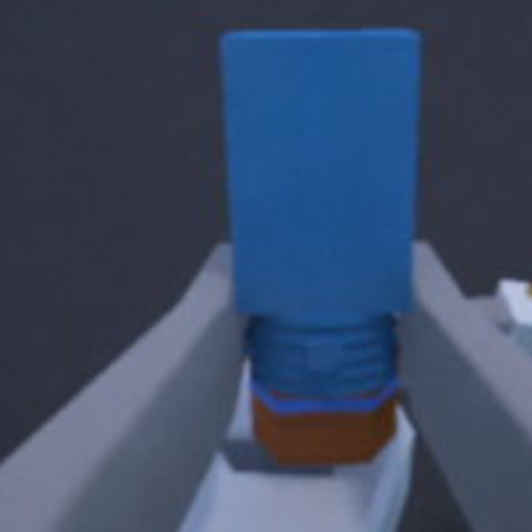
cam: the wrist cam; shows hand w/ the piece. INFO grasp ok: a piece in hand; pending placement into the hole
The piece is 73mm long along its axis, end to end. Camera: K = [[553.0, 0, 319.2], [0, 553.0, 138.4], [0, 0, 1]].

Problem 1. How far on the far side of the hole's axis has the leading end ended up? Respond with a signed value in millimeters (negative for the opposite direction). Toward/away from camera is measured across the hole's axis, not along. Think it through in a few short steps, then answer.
Leading end at [324, 451], hole at [282, 453]
Gap along the axis ≈ 3.3 mm
Pushed straight in, it lands at [324, 464]
Its miss has a component of 12.6 px closer to the camera
Scale that way ≈ 5.11 px/mm
Offset = 12.6 / 5.11 = 2.5 mm
=> -2.5

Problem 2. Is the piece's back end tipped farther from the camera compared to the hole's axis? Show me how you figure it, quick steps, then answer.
If it were straight, the piece would be seen about 37° from end-on
It's seen about 46° from end-on
Its back end leans 46 - 37 = 9° farther from the camera, so its leading end points closer to the camera
=> yes
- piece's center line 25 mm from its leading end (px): [323, 327]
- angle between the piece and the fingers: 90°
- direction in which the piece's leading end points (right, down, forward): [0.01, 0.97, 0.25]
